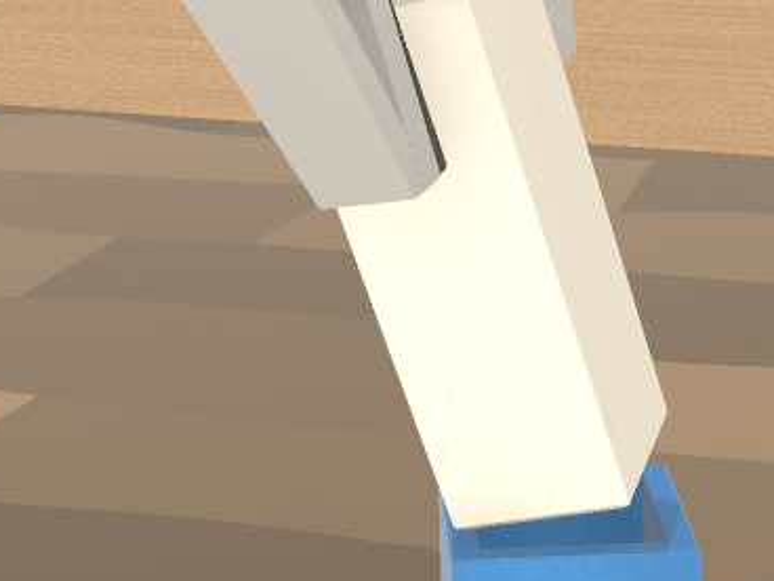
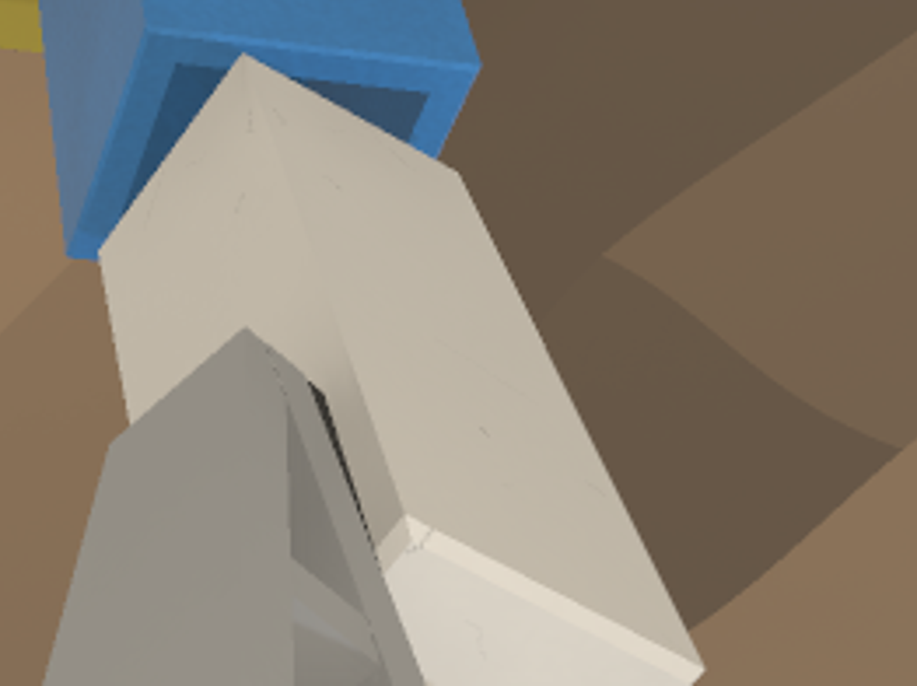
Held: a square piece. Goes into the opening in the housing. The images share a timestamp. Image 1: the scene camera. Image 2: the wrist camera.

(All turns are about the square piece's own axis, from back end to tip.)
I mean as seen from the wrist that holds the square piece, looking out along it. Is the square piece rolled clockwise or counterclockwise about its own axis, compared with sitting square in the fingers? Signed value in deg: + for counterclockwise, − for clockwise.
12
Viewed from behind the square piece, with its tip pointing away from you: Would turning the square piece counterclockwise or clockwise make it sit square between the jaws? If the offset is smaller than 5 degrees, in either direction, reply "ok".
Clockwise
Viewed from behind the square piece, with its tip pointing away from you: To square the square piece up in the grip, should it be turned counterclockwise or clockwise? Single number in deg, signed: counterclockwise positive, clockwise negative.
-12
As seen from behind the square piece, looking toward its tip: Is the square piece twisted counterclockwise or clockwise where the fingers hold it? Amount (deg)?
Counterclockwise, 12 degrees
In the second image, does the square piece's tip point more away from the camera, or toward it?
Away
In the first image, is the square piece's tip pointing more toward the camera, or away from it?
Away
